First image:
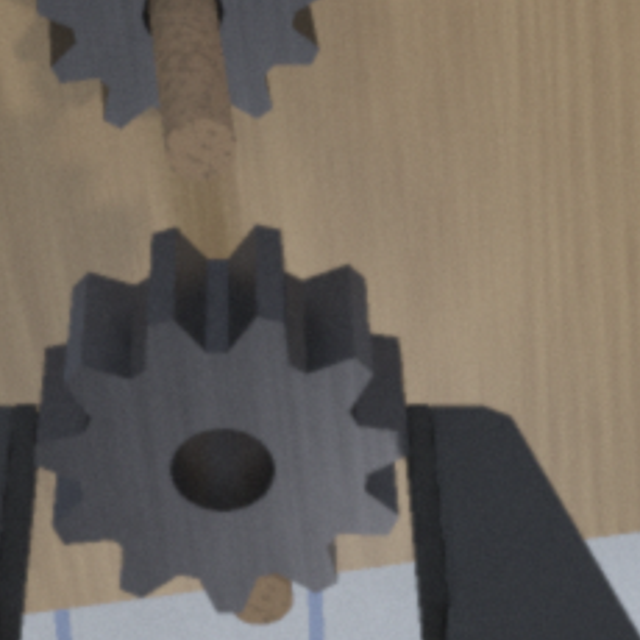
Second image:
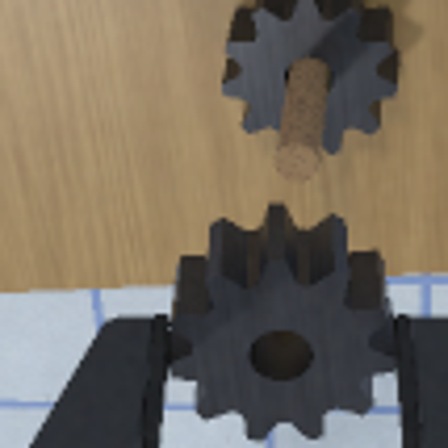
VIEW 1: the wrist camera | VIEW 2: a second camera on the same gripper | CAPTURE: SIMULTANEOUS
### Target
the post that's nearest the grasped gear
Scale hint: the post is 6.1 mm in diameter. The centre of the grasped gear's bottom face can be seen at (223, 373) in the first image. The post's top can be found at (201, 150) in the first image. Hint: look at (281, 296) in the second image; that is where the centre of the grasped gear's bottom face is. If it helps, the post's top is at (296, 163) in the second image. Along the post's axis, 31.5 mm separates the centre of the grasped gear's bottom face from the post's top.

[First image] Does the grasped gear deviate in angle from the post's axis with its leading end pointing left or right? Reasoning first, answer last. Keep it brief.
Leading end at (223, 373)
10 mm back along its center line: (222, 455)
If it were straight, that would be at (233, 455)
The difference has a component of 10.9 px left
At about 14.15 px/mm, that's 10.9 / 14.15 = 0.8 mm
Its tail end leans asin(0.8 / 10) = 5° that way, so its leading end points right
=> right
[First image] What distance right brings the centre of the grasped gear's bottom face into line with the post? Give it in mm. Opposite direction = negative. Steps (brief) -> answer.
Leading end at (223, 373), post at (201, 150)
Gap along the axis ≈ 31.5 mm
Pushed straight on, it lands at (195, 153)
Its miss has a component of 6.2 px left
Scale that way ≈ 11.98 px/mm
Offset = 6.2 / 11.98 = 0.5 mm
=> 0.5
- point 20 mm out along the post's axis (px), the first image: (218, 283)
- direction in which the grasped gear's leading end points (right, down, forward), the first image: [0.00, -0.59, 0.81]
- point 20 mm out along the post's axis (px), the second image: (285, 244)
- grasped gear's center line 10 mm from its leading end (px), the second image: (281, 346)
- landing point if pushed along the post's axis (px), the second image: (300, 162)
